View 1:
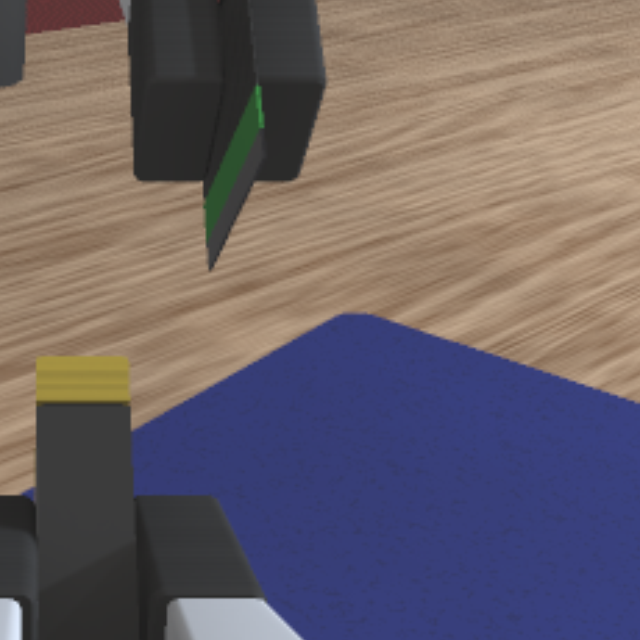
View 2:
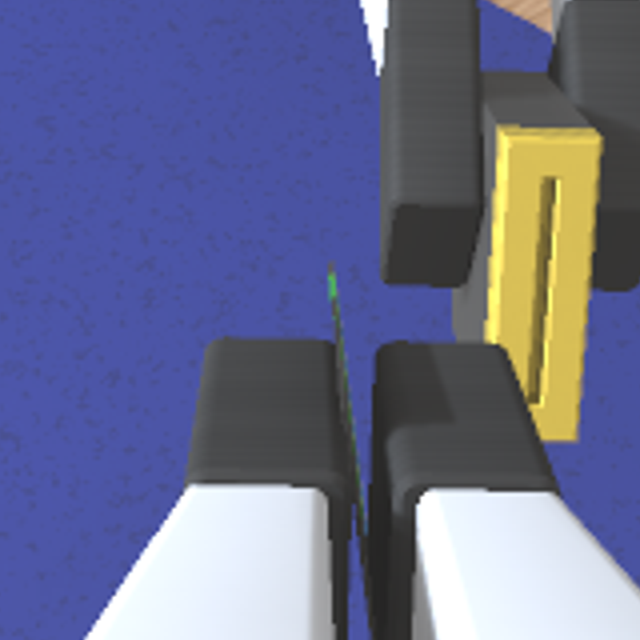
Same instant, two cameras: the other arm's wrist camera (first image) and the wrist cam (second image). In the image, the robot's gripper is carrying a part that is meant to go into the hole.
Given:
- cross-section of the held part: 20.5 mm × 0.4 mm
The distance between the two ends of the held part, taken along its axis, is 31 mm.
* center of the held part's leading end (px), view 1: (235, 218)
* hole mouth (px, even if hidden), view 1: (76, 428)
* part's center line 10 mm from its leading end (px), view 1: (229, 149)
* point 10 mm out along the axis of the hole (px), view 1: (75, 347)
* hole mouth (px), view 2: (542, 295)
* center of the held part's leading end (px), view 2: (346, 391)
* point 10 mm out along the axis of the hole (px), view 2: (558, 327)
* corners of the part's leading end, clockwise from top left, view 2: (328, 267), (333, 266), (364, 509), (359, 510)
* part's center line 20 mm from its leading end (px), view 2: (355, 488)
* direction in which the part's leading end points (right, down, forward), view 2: [-0.01, -0.32, 0.95]
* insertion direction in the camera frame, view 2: [-0.01, -0.33, 0.94]
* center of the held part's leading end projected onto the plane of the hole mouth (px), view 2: (338, 292)
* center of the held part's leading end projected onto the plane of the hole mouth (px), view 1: (254, 429)
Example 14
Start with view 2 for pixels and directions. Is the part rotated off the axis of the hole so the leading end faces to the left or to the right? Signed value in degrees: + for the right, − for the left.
-0.2
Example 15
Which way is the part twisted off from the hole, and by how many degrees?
Counterclockwise, 8.7°
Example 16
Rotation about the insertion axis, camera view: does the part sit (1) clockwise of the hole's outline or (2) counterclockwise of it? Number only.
2
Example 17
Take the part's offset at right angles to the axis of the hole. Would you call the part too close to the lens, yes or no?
Yes
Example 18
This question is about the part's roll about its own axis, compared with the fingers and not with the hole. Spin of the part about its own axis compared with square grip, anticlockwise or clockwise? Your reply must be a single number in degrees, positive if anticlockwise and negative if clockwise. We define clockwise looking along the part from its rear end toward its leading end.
8.7
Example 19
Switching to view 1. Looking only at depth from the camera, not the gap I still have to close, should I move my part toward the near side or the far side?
Toward the near side.
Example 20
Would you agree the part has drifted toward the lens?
No
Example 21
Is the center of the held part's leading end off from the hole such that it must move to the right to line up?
no
